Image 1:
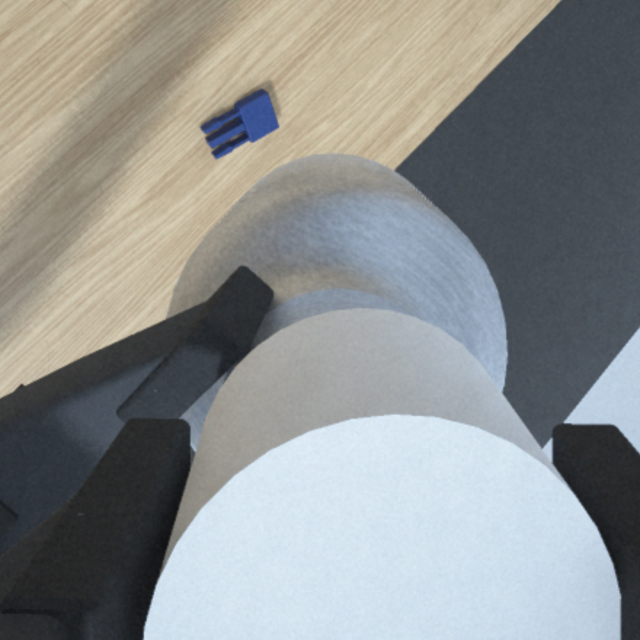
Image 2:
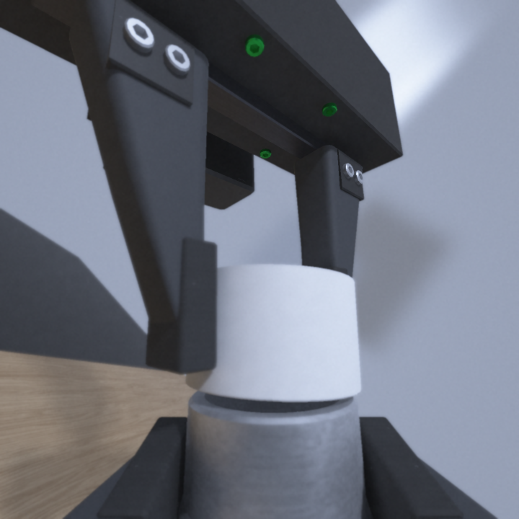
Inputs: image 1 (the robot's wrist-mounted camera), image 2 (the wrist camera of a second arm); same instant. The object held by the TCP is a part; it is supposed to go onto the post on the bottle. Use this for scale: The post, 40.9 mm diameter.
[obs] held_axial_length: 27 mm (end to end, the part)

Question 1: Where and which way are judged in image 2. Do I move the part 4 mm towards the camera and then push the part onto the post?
No. Swing the part's tail end 2.2° left and 2.1° towards the camera, pivoting on its leading end. Then make that move, and slide it straight on.
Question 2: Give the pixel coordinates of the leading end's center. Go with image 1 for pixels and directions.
[358, 465]
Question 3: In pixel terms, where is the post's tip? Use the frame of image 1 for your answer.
[340, 475]
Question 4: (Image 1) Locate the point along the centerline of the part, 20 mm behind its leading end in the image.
[379, 592]
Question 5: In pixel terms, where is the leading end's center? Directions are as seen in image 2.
[271, 382]
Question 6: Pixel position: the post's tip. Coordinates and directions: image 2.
[271, 392]
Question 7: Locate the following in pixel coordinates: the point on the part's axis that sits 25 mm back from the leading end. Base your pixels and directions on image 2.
[273, 289]
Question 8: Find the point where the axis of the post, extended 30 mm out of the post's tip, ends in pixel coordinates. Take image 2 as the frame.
[270, 275]
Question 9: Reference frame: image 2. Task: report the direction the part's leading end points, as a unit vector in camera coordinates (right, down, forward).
[-0.04, 0.96, -0.28]
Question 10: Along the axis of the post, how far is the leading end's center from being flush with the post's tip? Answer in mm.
2 mm
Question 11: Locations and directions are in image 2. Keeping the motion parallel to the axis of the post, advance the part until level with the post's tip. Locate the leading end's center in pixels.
[271, 389]
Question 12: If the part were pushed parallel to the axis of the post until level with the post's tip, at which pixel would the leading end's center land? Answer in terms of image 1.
[357, 457]
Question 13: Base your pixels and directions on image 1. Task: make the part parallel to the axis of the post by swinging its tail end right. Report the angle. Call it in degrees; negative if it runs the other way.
-3.1
